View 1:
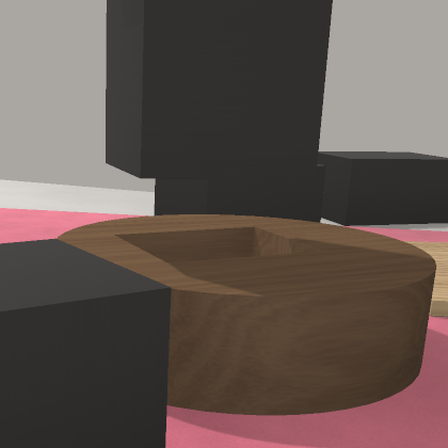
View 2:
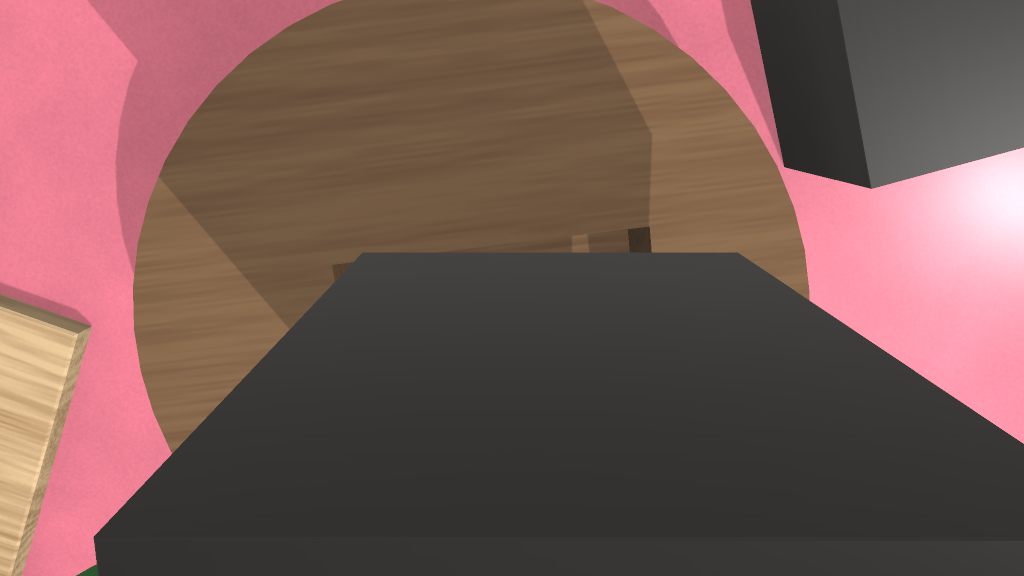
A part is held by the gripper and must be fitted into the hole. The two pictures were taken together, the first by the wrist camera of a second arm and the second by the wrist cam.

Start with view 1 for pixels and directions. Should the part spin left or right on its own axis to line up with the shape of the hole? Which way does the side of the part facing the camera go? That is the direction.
Right

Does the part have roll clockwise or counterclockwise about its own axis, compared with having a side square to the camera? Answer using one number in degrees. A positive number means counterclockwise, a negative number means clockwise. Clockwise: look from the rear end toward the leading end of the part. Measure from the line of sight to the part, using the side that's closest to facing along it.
21

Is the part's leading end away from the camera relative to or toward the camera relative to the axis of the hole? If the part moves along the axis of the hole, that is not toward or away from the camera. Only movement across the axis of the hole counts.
Toward

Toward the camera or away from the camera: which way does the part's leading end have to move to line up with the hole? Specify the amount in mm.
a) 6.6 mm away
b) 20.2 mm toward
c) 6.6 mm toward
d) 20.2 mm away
a

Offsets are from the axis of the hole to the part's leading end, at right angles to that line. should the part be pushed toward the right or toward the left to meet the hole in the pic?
toward the right

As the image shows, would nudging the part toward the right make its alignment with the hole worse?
No

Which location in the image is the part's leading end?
[205, 170]

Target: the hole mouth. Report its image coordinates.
[216, 242]

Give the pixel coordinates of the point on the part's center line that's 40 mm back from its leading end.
[211, 43]

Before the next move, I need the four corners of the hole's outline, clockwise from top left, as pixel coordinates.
[113, 234], [254, 226], [325, 251], [167, 262]

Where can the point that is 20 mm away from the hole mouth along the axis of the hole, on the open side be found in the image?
[219, 185]

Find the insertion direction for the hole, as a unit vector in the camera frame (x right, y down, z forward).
[-0.03, 0.95, 0.30]

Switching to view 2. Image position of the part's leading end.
[548, 389]

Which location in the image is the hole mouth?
[505, 363]

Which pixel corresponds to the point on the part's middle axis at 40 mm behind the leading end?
[565, 511]

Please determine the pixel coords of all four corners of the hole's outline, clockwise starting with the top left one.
[331, 264], [649, 226], [669, 457], [371, 491]

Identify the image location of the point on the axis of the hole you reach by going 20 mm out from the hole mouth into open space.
[504, 401]

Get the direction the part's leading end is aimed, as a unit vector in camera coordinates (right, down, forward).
[0.00, -0.22, 0.98]

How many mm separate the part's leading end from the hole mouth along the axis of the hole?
25.9 mm

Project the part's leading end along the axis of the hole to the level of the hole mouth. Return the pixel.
[542, 342]

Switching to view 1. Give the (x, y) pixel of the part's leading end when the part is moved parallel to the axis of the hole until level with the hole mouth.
[201, 245]
